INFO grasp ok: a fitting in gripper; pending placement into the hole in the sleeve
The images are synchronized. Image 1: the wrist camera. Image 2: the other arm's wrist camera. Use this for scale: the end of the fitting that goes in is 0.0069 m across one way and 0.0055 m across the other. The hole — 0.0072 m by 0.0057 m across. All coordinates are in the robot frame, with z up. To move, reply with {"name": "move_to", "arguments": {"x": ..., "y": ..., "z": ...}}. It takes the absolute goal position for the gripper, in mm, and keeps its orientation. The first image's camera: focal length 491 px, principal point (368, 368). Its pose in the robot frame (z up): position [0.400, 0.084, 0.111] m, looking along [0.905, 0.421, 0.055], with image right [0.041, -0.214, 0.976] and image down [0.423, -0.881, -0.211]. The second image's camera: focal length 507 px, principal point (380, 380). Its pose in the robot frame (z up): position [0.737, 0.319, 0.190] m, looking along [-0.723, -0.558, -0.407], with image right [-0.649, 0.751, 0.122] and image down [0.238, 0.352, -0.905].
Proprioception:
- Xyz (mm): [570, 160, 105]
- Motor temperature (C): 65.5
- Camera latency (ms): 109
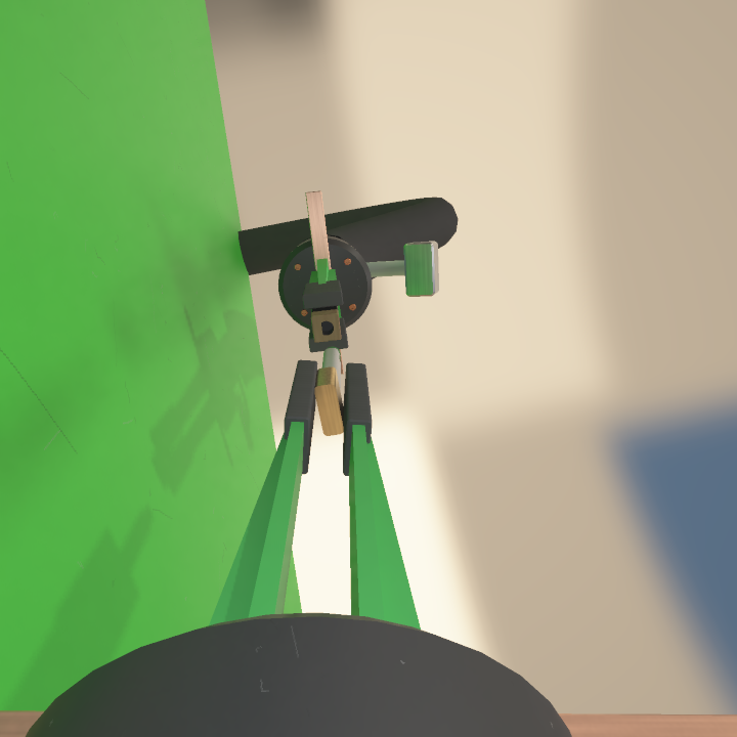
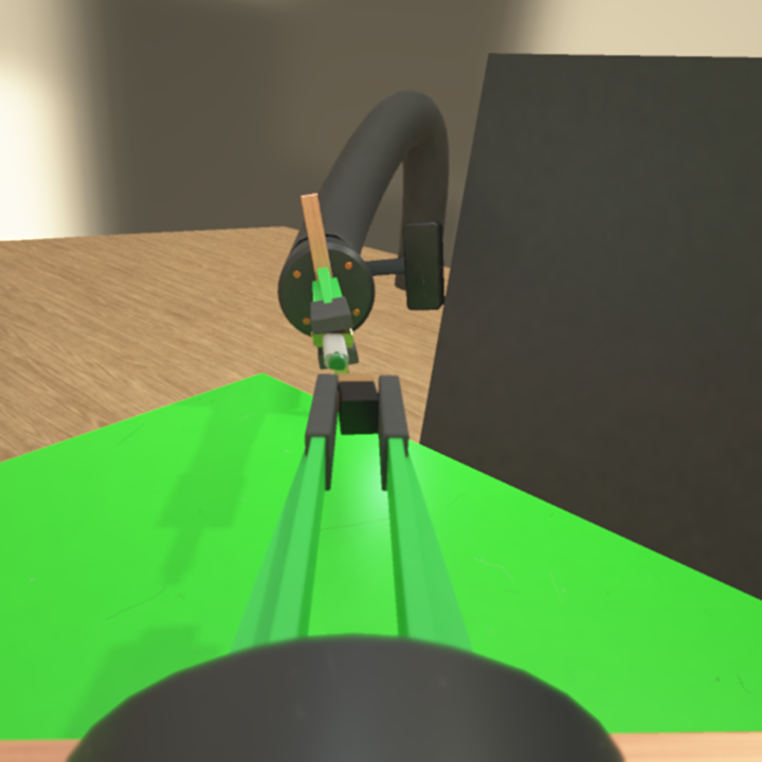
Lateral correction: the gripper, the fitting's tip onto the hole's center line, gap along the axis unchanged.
{"name": "move_to", "arguments": {"x": 566, "y": 164, "z": 104}}
